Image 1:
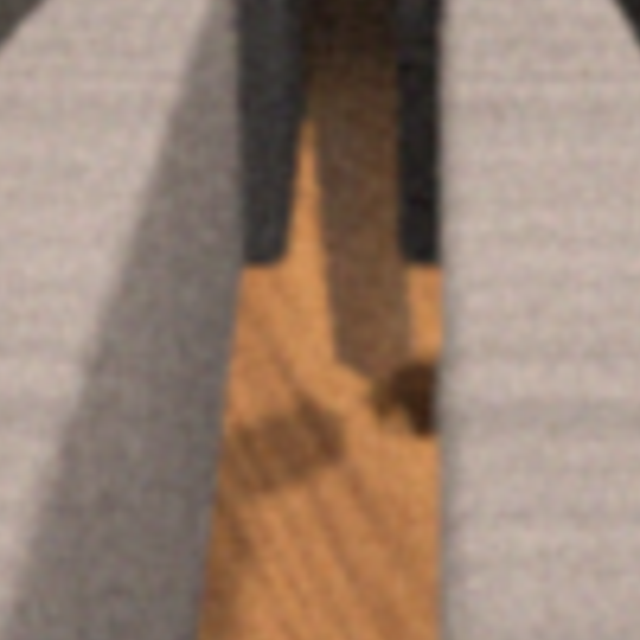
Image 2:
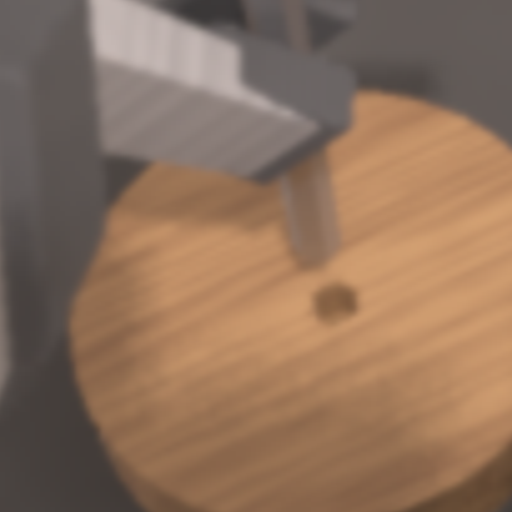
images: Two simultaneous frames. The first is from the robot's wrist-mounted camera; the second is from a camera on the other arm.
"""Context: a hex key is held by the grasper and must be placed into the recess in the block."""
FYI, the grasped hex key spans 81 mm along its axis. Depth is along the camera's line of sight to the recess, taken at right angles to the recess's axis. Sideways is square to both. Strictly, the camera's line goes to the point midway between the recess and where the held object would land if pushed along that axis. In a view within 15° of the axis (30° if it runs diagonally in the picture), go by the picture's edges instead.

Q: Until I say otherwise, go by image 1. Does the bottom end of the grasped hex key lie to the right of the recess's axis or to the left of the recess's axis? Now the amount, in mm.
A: Left, 1 mm
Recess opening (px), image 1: [409, 396]
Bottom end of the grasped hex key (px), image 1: [372, 343]
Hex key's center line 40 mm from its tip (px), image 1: [355, 76]
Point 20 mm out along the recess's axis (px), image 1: [368, 307]
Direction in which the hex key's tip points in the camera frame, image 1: [0.00, 0.53, 0.85]
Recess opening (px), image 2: [333, 302]
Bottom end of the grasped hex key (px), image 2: [317, 244]
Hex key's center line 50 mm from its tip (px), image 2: [283, 57]
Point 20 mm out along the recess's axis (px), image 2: [312, 221]
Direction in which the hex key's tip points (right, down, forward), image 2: [-0.02, 0.49, 0.87]
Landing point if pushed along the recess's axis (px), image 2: [330, 297]
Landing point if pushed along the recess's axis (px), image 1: [400, 400]

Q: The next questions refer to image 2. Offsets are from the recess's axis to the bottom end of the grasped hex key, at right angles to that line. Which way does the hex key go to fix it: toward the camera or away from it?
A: Toward the camera, 1 mm.

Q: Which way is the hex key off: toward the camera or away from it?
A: Away from the camera, 1 mm.
